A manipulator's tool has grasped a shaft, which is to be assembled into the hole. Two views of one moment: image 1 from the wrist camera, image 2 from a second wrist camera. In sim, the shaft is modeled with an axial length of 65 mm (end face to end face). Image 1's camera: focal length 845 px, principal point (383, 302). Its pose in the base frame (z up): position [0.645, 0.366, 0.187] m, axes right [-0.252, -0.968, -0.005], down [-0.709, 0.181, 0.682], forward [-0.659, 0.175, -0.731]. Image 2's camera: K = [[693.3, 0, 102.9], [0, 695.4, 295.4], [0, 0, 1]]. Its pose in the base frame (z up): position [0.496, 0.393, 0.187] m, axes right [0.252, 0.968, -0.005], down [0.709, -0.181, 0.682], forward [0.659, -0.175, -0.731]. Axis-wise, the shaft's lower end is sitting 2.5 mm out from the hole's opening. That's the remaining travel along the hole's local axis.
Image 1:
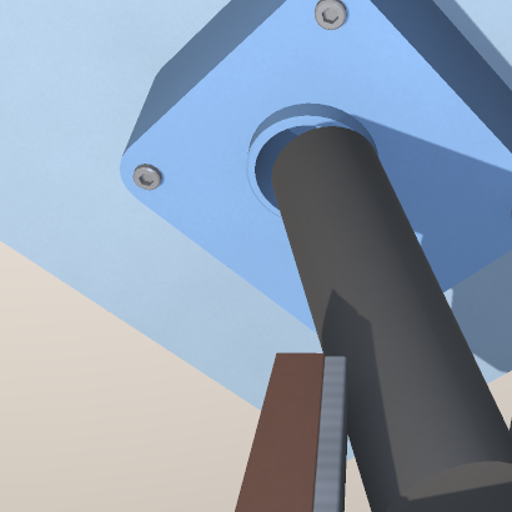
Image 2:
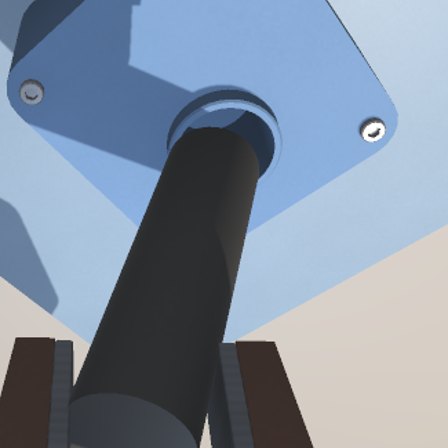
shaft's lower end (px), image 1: (325, 174)
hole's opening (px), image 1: (312, 175)
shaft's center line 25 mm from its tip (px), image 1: (364, 273)
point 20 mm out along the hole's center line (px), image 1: (303, 252)
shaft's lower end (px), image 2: (212, 168)
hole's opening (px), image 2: (225, 152)
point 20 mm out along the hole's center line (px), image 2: (239, 215)
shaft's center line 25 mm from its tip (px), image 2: (188, 247)
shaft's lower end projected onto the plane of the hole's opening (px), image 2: (211, 161)
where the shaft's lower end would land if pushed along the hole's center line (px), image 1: (326, 165)
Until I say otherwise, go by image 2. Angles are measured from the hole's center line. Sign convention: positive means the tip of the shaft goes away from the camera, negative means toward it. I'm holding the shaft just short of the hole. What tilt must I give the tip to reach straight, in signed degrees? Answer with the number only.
-5
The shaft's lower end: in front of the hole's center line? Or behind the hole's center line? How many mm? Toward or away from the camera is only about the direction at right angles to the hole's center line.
1.1 mm behind
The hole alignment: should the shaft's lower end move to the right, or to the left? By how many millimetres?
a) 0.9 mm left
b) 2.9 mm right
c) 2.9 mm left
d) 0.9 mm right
b
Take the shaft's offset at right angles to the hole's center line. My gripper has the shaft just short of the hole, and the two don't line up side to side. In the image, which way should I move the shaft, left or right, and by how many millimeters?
Right, 2.9 mm
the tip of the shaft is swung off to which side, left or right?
right
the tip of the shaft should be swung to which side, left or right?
left
